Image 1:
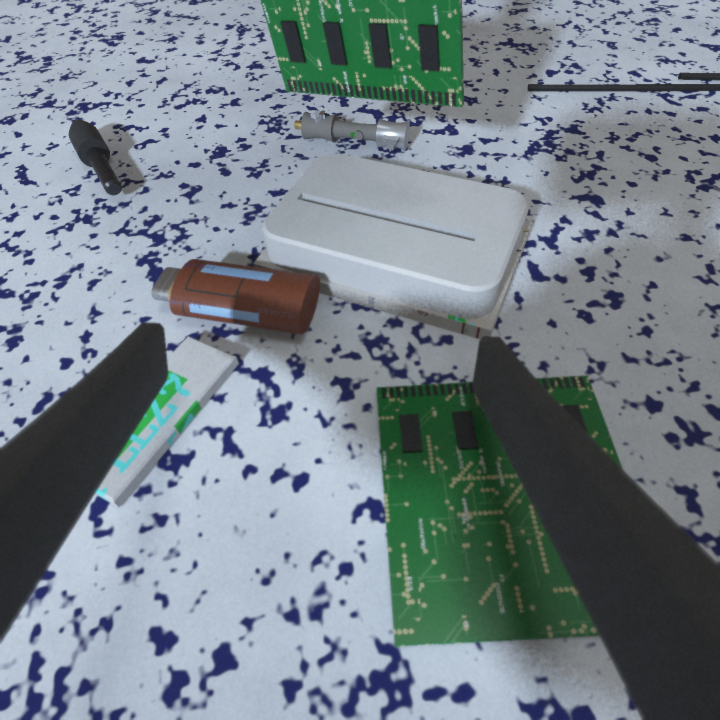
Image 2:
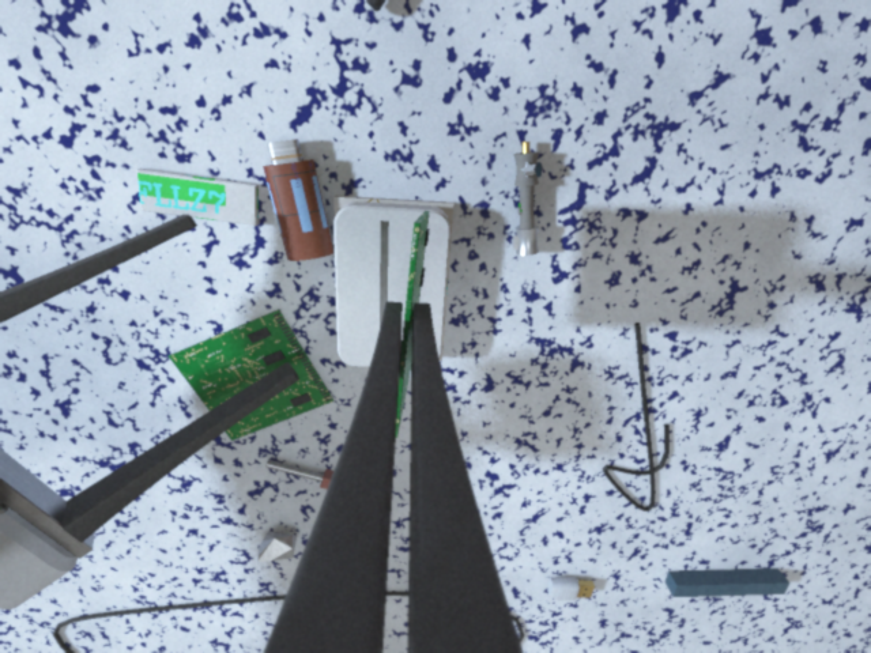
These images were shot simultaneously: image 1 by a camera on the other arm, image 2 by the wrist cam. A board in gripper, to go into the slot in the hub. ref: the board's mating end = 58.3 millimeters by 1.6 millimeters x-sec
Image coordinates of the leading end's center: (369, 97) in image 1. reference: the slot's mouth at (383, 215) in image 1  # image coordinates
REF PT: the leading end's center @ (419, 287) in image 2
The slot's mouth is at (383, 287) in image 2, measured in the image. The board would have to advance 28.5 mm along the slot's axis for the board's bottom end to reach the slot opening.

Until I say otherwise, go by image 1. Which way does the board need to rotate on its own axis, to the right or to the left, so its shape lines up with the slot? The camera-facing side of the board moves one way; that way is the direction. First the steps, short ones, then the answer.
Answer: Across its leading end, its midline runs from (290, 90) to (459, 106)
Matched to the slot, that would run from (287, 93) to (462, 102)
So it's rolled about 4° to the left
Final answer: right

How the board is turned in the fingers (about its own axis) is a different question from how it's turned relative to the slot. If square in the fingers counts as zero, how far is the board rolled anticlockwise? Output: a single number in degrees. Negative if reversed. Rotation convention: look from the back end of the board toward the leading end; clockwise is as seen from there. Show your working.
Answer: Across its leading end, its midline runs from (290, 90) to (459, 106)
Square in the fingers, that would run from (287, 93) to (462, 102)
So it's rolled about 4° clockwise
Final answer: -4

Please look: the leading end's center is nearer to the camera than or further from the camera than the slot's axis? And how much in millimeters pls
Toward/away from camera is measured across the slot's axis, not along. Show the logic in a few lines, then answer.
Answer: Image 1: leading end at (369, 97), slot at (383, 215)
Image 2: leading end at (419, 287), slot at (383, 287)
Let g be the gap along the axis, d the offset away from image 1's camera, and s the offset to the right in image 1
s ≈ -3.7 mm
In image 1 it looks 33.7 mm out along the axis: 0.8 g + 0.6 d + 0.01 s = 33.7
In image 2 it looks 13.4 mm across the axis (right is positive): 0.84 d + 0.54 s = 13.4
Solving: g = 28.4 mm, d = 18.3 mm
Final answer: further, 18.3 mm

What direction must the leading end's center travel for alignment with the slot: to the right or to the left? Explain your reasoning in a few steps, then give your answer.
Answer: Leading end at (369, 97), slot at (383, 215)
Gap along the axis ≈ 28.5 mm
Pushed straight in, it lands at (371, 182)
Its miss has a component of 11.2 px to the left
Scale that way ≈ 3.05 px/mm
Offset = 11.2 / 3.05 = 3.7 mm
Final answer: right

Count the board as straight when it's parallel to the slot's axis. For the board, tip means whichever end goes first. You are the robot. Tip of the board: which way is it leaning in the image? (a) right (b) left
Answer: a

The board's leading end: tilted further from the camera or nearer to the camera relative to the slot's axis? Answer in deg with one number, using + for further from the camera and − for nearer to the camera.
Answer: 1

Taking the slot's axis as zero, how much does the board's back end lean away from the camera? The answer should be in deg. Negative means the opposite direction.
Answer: -1
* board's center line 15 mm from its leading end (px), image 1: (360, 44)
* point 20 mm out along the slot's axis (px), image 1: (382, 158)
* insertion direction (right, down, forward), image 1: [0.04, 0.61, 0.79]
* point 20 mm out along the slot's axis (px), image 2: (380, 303)
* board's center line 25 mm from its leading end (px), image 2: (414, 302)
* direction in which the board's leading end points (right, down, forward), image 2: [0.01, -0.29, 0.96]
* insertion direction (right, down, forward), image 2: [-0.05, -0.40, 0.91]
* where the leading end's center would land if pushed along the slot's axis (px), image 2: (418, 266)

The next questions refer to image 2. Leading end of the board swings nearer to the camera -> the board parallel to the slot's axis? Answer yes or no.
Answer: yes

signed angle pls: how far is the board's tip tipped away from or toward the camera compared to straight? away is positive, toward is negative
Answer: +6°
